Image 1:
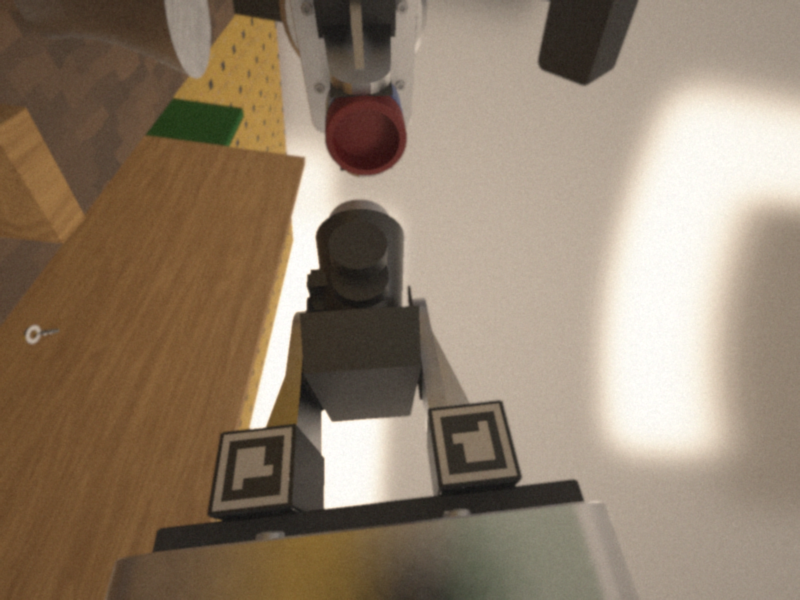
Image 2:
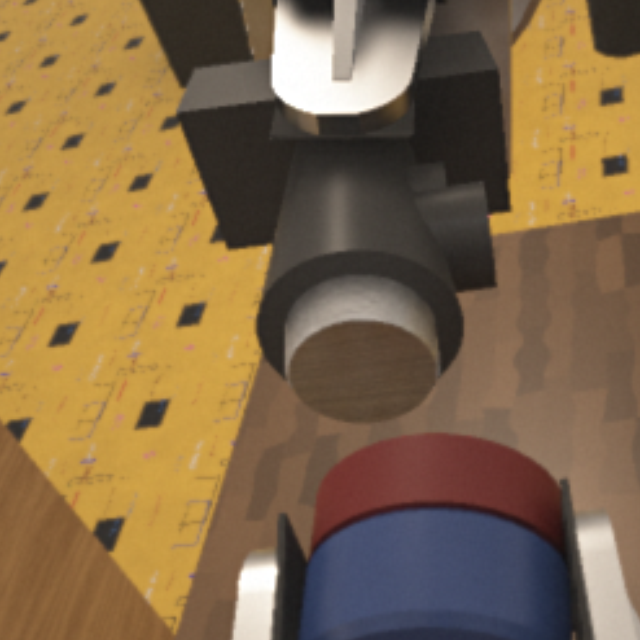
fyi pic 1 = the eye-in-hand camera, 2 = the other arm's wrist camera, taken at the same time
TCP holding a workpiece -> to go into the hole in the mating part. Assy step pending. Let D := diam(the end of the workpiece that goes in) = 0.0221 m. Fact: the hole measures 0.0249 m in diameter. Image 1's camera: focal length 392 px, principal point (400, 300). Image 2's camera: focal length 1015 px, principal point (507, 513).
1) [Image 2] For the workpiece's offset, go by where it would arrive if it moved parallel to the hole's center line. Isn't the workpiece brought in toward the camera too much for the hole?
No
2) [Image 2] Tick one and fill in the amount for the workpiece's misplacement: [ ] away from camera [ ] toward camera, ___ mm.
Away from camera, 7 mm
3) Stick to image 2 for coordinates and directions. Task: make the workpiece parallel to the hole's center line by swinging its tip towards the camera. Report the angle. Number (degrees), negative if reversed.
-2
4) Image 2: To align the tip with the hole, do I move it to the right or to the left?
right
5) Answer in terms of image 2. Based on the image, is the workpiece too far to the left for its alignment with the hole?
Yes
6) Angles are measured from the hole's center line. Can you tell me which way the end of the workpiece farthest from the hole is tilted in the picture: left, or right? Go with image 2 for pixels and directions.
Left
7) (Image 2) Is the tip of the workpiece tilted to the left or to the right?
The tip is tilted to the right.
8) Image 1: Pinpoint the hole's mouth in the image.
(366, 141)
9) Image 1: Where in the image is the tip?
(359, 220)
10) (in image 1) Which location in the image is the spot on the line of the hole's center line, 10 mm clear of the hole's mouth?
(367, 158)
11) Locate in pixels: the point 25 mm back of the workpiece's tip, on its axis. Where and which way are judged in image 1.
(362, 279)
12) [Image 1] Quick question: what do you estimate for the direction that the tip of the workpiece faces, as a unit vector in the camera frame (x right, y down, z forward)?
[-0.09, -0.87, 0.49]
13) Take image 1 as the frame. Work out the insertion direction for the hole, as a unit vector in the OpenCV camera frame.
[-0.10, -0.81, 0.58]
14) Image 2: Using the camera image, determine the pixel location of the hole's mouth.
(441, 510)
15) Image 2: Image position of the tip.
(363, 374)
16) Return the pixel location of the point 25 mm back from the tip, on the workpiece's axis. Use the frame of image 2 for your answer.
(358, 260)
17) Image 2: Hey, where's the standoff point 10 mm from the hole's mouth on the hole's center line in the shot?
(443, 447)
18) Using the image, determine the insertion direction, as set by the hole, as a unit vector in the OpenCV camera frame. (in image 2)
[0.01, 0.82, -0.58]
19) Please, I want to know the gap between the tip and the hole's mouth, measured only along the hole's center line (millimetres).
28
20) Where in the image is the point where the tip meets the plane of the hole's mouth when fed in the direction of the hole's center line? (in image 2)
(347, 536)
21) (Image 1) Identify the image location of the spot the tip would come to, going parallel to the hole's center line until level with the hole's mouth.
(356, 171)
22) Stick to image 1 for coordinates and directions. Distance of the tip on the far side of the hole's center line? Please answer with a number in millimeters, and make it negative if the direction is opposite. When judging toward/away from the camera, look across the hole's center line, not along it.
13
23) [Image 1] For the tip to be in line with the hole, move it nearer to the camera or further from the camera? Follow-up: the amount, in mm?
13 mm nearer
